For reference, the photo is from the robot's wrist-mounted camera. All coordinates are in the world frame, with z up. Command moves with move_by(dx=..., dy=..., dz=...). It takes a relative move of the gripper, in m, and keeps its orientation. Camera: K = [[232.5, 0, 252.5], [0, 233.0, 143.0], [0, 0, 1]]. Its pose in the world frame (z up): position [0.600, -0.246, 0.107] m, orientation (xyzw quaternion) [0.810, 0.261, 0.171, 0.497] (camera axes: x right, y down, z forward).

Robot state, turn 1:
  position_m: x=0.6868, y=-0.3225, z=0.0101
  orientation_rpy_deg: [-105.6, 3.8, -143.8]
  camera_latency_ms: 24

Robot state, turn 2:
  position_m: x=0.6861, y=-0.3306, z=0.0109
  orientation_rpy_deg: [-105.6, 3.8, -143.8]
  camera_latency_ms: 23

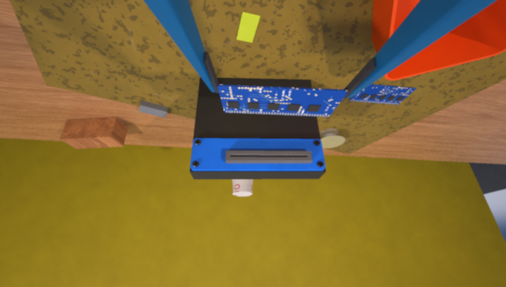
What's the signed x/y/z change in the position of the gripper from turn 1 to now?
x=-0.0007, y=-0.0081, z=0.0008
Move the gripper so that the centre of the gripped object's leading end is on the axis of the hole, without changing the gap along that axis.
move_by(dx=0.0019, dy=0.0013, dz=0.0031)
